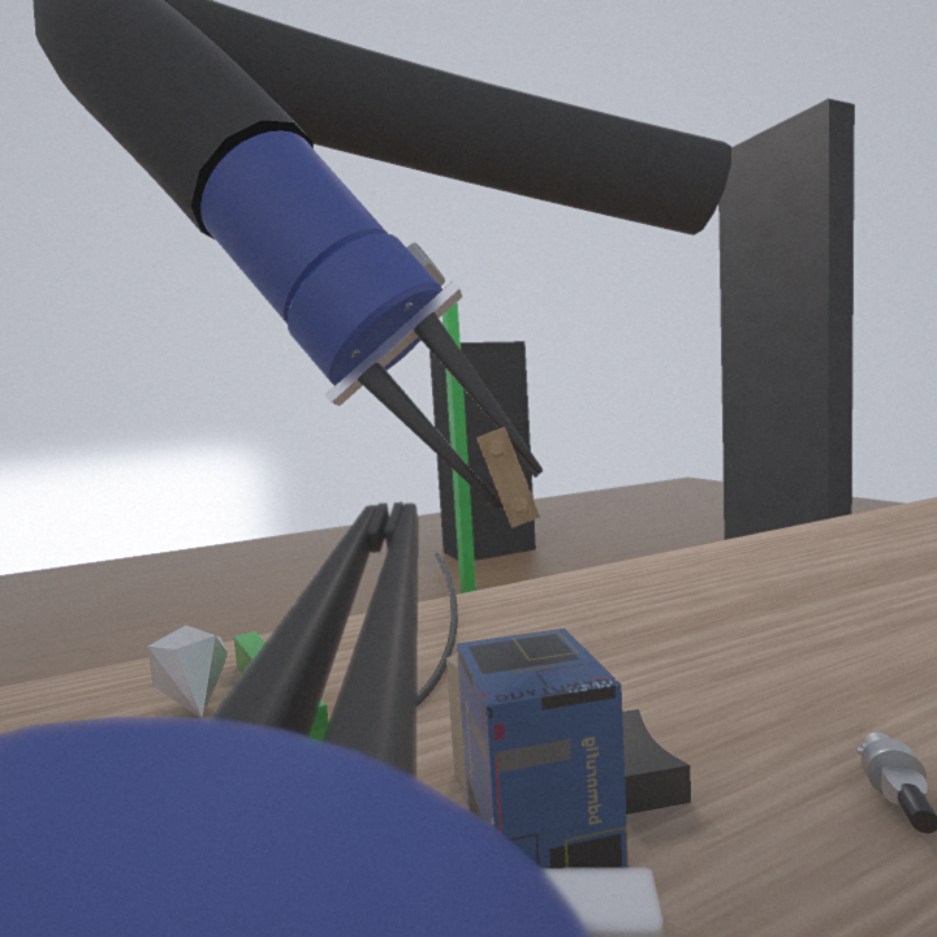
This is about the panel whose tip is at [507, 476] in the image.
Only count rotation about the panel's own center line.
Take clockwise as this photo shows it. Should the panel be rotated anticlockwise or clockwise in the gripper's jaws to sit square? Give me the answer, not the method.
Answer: Anticlockwise

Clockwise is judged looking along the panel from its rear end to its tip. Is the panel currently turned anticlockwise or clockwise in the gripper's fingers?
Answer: Anticlockwise

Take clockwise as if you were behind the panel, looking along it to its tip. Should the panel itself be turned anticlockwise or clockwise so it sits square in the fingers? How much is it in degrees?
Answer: 19° clockwise
